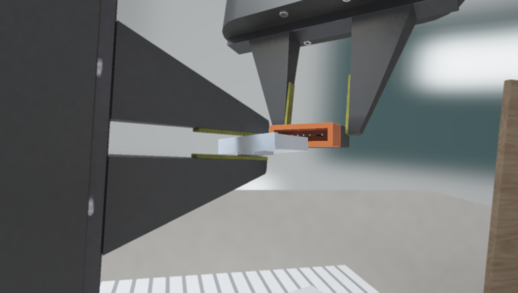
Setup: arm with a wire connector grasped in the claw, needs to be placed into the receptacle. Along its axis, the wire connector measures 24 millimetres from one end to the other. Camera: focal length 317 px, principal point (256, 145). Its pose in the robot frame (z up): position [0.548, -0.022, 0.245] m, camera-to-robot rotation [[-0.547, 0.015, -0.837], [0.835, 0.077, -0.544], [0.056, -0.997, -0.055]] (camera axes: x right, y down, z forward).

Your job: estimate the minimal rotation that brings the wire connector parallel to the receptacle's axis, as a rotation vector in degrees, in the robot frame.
[0, 0, 7]
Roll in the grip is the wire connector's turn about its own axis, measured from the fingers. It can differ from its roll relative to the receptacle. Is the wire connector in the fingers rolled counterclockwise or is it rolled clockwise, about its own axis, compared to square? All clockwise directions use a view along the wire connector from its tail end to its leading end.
Counterclockwise
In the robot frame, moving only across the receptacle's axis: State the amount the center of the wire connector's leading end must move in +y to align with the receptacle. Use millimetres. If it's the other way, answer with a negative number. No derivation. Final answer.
3
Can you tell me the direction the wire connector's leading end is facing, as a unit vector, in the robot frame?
[-0.99, 0.12, -0.05]
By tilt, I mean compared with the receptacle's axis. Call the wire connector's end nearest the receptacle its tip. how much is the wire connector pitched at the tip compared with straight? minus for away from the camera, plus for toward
+7°
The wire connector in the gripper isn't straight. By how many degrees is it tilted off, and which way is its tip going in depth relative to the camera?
7°, tip toward the camera
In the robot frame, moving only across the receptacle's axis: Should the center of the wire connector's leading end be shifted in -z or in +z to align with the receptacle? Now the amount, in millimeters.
6 mm +z
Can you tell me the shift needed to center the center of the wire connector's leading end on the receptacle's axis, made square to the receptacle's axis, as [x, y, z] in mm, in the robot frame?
[-0.3, 2.8, 5.9]
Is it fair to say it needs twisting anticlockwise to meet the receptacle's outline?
No
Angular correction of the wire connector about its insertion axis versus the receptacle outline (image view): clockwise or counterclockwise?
clockwise
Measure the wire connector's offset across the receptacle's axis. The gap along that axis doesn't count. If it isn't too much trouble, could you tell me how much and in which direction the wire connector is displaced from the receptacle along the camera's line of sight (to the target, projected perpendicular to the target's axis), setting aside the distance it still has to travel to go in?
3 mm away from the camera
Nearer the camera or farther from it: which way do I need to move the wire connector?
Nearer the camera.
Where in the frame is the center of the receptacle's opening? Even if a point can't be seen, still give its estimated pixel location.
(299, 135)
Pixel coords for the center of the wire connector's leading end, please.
(281, 146)
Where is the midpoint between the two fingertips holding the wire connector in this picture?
(264, 147)
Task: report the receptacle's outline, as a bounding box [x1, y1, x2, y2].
[273, 127, 327, 141]
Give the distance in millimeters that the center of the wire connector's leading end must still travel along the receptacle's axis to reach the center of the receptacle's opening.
11 mm
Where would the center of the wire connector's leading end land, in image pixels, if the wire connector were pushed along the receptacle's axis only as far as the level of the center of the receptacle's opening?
(292, 147)
